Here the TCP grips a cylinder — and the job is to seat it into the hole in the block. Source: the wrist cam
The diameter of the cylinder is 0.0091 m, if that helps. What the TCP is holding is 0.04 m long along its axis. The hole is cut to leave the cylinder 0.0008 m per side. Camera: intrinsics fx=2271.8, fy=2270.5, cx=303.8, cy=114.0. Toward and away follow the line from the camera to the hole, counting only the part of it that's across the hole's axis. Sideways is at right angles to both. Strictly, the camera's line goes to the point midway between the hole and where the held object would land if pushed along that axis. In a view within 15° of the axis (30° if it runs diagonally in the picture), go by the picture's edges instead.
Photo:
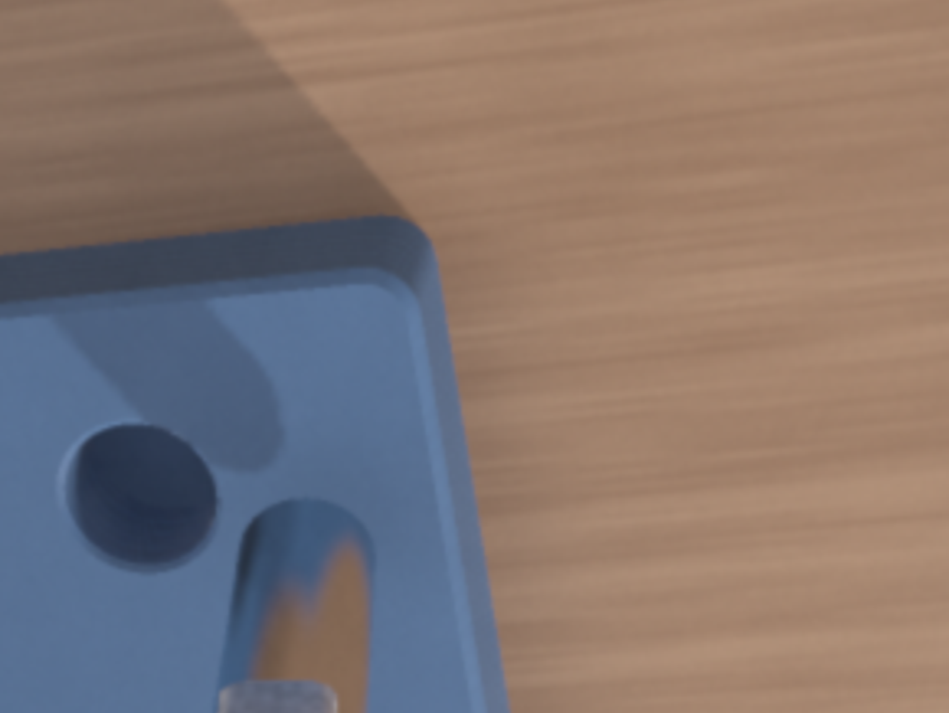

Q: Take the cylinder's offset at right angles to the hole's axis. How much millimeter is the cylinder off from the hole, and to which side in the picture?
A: 11.8 mm to the right
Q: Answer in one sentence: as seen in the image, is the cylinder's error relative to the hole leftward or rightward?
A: Its error is rightward.
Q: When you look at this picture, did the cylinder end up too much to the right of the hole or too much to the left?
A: right
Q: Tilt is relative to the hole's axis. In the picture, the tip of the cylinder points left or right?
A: left
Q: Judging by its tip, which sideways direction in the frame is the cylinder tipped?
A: Left
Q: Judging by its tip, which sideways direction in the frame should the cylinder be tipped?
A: Right
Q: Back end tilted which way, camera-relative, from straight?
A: Away from the camera.
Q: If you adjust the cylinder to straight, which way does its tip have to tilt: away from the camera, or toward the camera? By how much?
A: Away from the camera, 2 degrees
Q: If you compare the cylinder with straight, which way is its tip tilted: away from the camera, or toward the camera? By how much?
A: Toward the camera, 2 degrees
